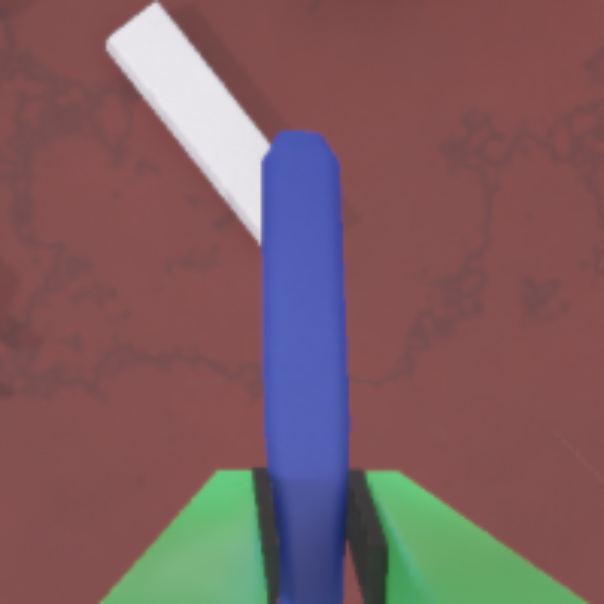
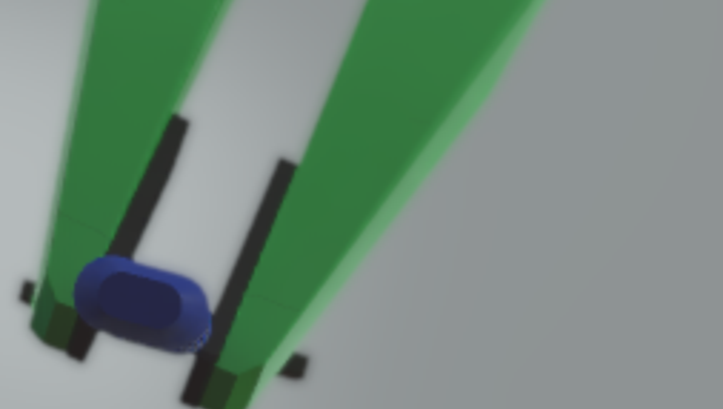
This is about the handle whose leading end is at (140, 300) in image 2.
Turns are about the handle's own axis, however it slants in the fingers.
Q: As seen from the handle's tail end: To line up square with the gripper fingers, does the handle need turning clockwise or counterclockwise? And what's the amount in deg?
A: 7° counterclockwise
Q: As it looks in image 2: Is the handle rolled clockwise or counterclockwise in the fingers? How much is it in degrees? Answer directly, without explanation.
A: 7° counterclockwise
